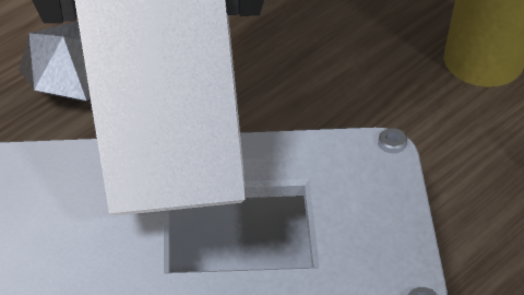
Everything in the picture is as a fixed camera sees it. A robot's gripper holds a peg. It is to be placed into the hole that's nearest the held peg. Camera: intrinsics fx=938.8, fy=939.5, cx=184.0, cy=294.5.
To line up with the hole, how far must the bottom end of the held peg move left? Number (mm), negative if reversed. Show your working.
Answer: Leading end at (179, 196), hole at (238, 224)
Gap along the axis ≈ 9.8 mm
Pushed straight in, it lands at (182, 226)
Its miss has a component of 56.8 px left
Scale that way ≈ 4.68 px/mm
Offset = 56.8 / 4.68 = 12.1 mm
So: -12.1
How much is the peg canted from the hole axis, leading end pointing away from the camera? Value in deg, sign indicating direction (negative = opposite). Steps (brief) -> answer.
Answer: If it were straight, the peg would be seen about 41° from end-on
It's seen about 73° from end-on
Its top leans 73 - 41 = 32° farther from the camera, so its leading end points closer to the camera
So: -32
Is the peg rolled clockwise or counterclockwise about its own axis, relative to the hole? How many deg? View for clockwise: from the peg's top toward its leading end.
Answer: 1 degree clockwise
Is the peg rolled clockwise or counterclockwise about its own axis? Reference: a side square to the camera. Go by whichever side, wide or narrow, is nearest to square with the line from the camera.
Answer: Clockwise
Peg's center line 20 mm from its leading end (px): (167, 99)
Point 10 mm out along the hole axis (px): (238, 193)
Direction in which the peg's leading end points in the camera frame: [0.12, 0.91, 0.39]
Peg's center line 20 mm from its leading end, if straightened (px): (174, 126)
